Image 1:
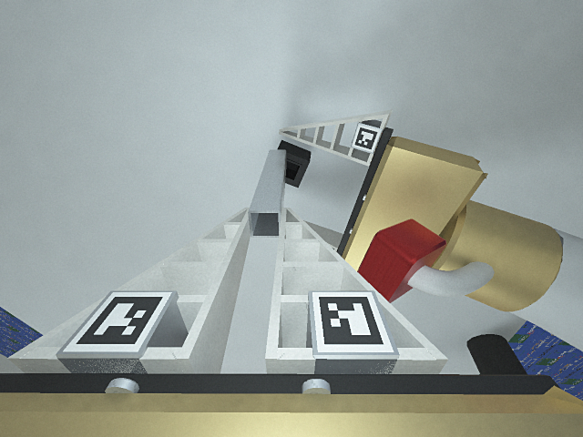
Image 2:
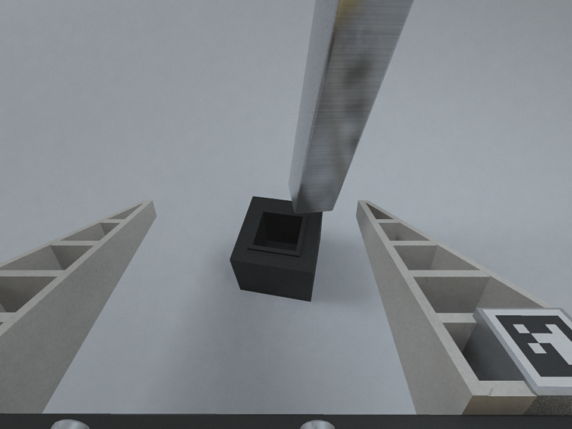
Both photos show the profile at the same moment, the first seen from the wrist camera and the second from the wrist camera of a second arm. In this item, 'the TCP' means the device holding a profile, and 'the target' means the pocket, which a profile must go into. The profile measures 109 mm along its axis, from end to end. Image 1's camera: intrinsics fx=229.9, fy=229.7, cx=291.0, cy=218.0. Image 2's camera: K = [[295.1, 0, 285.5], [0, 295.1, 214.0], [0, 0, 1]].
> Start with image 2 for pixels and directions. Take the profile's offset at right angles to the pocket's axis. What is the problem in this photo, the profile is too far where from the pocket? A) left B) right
B
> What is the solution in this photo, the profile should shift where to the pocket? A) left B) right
A
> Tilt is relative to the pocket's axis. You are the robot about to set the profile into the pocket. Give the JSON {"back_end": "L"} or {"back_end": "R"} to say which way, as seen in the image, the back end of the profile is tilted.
{"back_end": "R"}
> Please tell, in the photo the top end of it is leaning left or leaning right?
right
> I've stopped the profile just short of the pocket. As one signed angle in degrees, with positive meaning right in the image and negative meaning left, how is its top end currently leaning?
7.3°
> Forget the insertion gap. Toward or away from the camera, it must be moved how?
Toward the camera
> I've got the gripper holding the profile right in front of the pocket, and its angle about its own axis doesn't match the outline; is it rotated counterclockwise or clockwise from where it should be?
It's rotated 20.6° counterclockwise from where it should be.
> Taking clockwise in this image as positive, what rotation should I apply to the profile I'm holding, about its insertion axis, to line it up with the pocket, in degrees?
+20.6°
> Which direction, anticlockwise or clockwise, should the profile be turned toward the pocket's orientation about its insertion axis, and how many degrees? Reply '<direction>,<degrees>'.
clockwise,20.6
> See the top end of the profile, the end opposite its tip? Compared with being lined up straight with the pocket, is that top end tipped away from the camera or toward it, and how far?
Toward the camera, 5.3 degrees.
